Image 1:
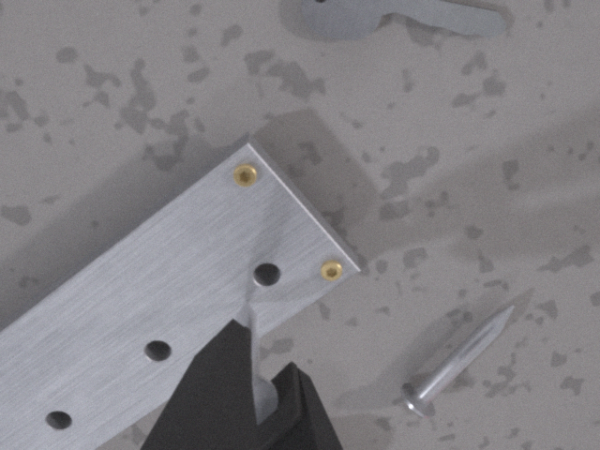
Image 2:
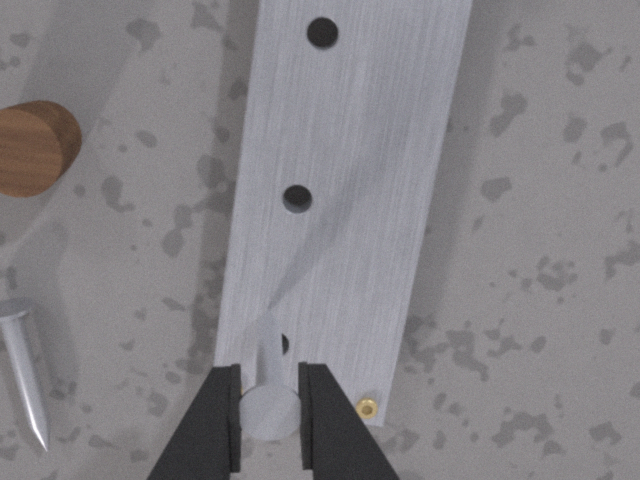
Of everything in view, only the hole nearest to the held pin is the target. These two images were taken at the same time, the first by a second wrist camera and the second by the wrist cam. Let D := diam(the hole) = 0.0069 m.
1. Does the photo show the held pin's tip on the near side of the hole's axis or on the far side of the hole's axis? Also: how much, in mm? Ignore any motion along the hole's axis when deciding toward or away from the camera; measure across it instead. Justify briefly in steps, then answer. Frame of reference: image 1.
Image 1: tip at (246, 302), hole at (267, 275)
Image 2: tip at (268, 309), hole at (275, 345)
Let g be the gap along the axis, d the offset away from image 1's camera, and s the offset to the right in image 1
s ≈ -5.3 mm
In image 1 it looks 6.8 mm out along the axis: 0.53 g + 0.85 d + 0.02 s = 6.8
In image 2 it looks -8.3 mm out along the axis: 0.45 g - 0.6 d + 0.66 s = -8.3
Solving: g = 0.1 mm, d = 8.1 mm
Answer: 8.1 mm to the far side

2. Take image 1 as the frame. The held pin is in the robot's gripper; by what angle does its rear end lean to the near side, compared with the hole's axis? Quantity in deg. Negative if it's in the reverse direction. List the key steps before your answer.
Tip at (246, 302)
10 mm back along its center line: (246, 322)
If it were straight, that would be at (246, 325)
The difference has a component of 3.0 px to the near side
At about 3.31 px/mm, that's 3.0 / 3.31 = 0.9 mm
Its rear end leans asin(0.9 / 10) = 5° that way, so its tip points to the far side
Answer: 5
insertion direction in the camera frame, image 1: [-0.06, -0.47, 0.88]
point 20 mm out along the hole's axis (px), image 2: (271, 385)
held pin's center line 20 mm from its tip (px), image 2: (269, 353)
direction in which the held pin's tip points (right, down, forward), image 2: [-0.07, -0.39, 0.92]
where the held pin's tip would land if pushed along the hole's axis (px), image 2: (268, 309)
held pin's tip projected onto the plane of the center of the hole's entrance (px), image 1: (246, 302)

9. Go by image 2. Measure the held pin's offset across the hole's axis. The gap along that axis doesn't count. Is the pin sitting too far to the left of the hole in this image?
Yes

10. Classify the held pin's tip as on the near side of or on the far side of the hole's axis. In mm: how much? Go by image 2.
9.3 mm to the near side
